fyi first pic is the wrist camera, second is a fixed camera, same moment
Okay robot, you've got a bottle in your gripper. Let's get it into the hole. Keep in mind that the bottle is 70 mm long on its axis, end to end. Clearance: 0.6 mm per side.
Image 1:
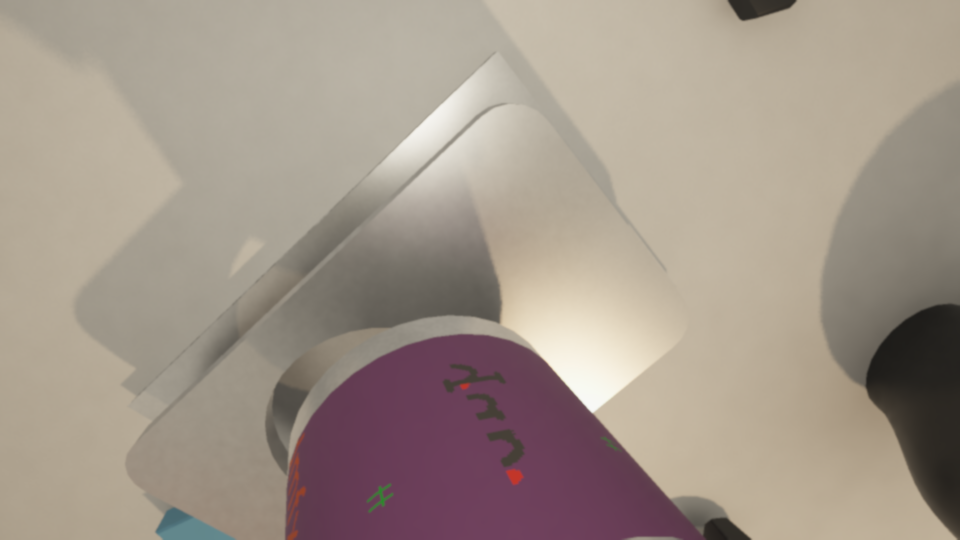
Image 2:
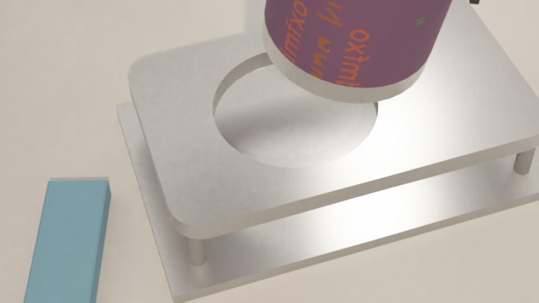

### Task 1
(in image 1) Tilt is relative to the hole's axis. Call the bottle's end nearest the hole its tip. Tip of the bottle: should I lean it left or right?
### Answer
Right.
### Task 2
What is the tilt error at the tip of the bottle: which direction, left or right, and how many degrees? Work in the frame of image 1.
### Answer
Left, 10°
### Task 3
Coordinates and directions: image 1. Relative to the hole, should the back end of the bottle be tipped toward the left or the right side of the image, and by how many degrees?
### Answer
Toward the left side, 10 degrees
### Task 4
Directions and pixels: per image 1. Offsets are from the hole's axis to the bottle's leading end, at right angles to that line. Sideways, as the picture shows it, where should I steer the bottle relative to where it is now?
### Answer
Further left
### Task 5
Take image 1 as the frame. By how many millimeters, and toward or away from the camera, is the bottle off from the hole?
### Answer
13 mm toward the camera.
